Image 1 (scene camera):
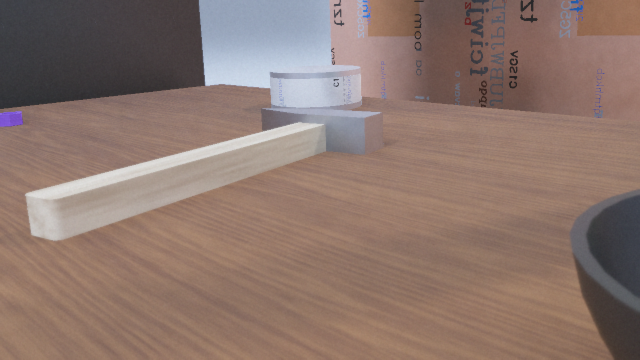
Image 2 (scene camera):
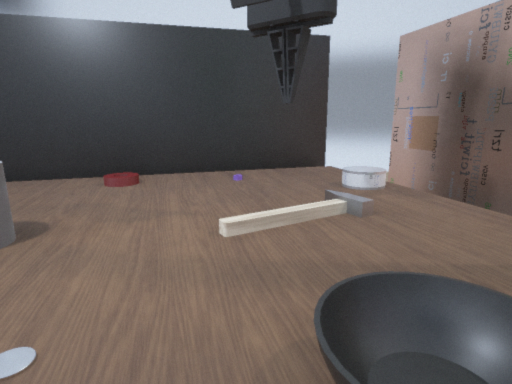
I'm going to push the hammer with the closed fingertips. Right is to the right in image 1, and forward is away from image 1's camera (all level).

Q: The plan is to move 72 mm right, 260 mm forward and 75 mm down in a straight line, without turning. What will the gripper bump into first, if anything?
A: Nothing
